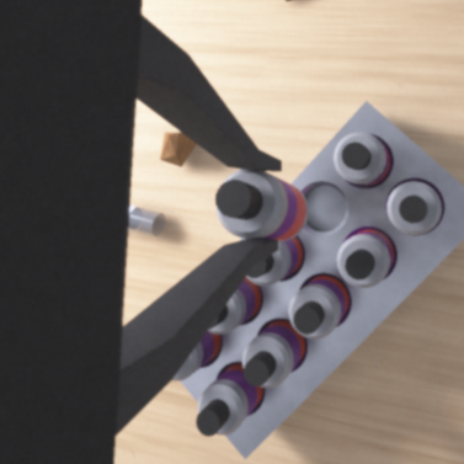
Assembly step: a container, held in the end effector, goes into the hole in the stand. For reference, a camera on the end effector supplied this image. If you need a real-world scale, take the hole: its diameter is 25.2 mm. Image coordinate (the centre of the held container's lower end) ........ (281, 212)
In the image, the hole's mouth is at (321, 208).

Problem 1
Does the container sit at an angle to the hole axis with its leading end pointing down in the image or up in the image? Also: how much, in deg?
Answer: down, 7°

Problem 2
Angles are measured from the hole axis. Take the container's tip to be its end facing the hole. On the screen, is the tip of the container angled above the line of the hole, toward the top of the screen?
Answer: No

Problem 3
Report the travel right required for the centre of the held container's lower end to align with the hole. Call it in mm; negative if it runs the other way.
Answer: 5

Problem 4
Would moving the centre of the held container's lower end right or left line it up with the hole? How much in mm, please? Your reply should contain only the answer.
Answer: right, 5 mm

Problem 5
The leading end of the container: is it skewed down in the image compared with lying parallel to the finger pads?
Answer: yes
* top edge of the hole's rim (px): (321, 184)
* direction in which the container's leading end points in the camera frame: [0.24, 0.18, 0.95]
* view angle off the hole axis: 12°

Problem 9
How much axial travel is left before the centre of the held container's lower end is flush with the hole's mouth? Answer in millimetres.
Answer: Can't tell exactly from nearly end-on: roughly 37 to 63 mm. A side view would help.
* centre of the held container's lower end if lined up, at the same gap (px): (294, 212)
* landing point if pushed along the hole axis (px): (311, 208)
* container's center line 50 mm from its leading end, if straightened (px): (236, 218)
